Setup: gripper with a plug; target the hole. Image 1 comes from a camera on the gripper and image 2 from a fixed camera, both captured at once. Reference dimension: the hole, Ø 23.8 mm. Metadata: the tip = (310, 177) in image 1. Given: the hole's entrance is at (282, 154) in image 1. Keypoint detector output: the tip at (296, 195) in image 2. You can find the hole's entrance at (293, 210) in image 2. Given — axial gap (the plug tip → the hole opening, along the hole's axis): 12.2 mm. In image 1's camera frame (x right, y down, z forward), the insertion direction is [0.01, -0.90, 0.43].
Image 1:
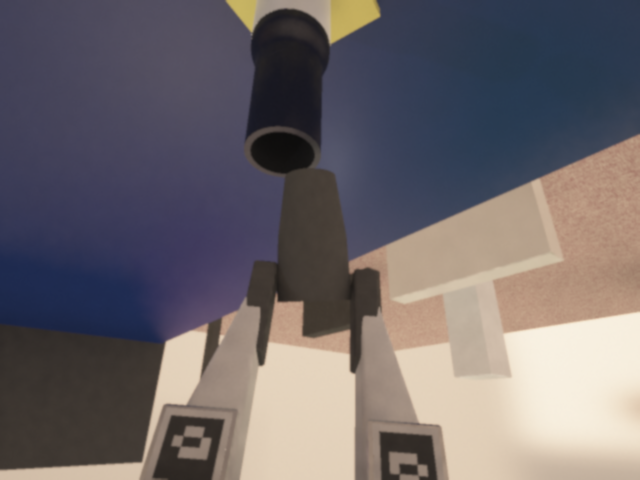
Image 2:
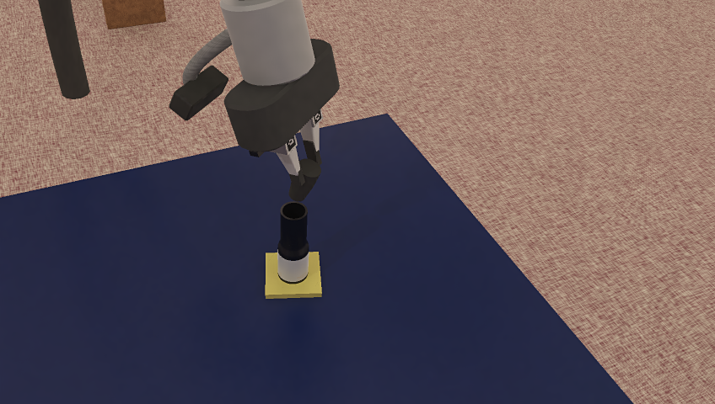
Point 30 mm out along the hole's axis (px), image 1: (277, 225)
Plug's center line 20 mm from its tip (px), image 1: (312, 233)
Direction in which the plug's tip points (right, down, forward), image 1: [-0.04, -0.99, 0.15]
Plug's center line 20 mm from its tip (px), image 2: (302, 182)
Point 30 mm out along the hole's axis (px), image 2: (294, 189)
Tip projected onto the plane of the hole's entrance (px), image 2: (296, 203)
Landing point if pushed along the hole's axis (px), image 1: (311, 149)
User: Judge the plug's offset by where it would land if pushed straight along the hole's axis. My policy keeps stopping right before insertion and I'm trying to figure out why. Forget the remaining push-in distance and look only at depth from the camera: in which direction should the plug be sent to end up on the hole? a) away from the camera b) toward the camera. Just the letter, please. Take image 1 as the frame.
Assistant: a
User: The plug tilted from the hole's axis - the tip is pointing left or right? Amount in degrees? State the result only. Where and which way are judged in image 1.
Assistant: 5° left
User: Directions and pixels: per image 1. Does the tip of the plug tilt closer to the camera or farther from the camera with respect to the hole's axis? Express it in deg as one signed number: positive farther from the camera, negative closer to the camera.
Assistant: -17
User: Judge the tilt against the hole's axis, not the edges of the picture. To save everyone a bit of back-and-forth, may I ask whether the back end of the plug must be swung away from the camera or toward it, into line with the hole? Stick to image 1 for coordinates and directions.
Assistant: Toward
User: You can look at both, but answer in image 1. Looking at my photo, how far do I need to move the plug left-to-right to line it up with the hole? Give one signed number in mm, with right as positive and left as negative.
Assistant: -10.2 mm
